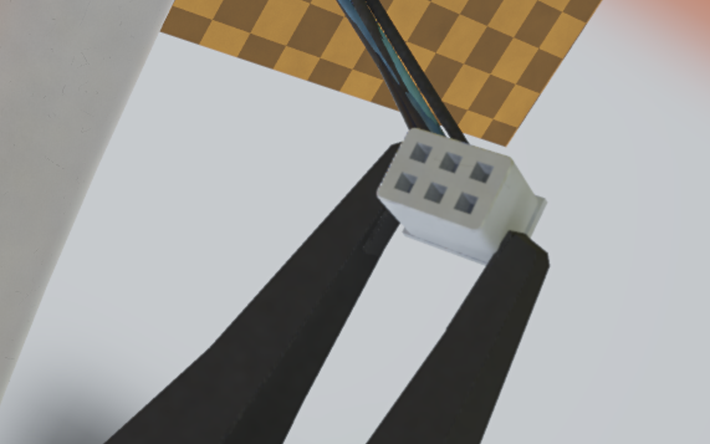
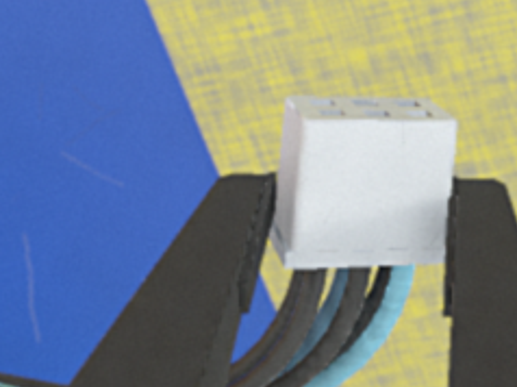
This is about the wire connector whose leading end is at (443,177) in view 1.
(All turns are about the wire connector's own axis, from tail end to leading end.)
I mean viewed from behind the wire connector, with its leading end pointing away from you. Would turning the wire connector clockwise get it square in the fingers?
No
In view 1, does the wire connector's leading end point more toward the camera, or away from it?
Toward
